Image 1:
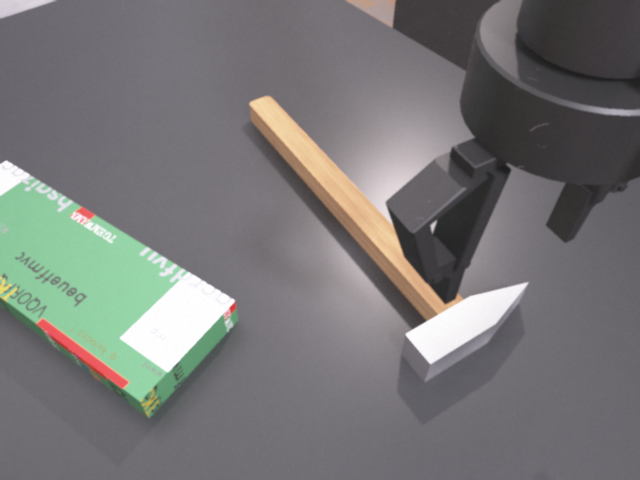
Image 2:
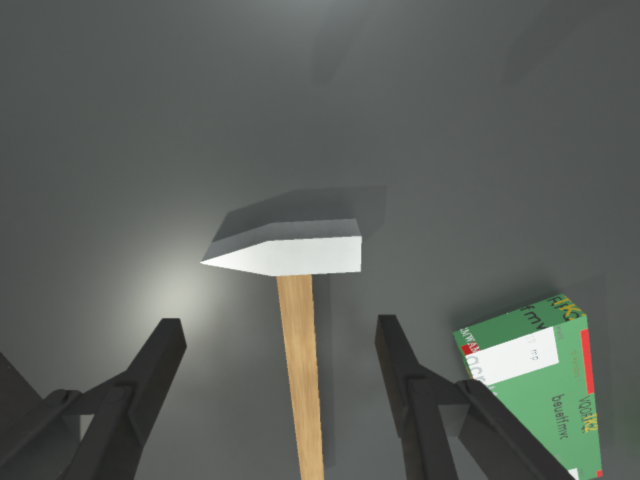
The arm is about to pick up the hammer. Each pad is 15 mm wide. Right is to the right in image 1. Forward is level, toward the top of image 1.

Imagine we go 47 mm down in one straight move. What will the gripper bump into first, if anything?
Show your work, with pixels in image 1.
Path of the gripper's tip: [503, 260] to [482, 311]
Height above the table: 84 mm to 37 mm
Nothing is in the way.
Answer: Nothing
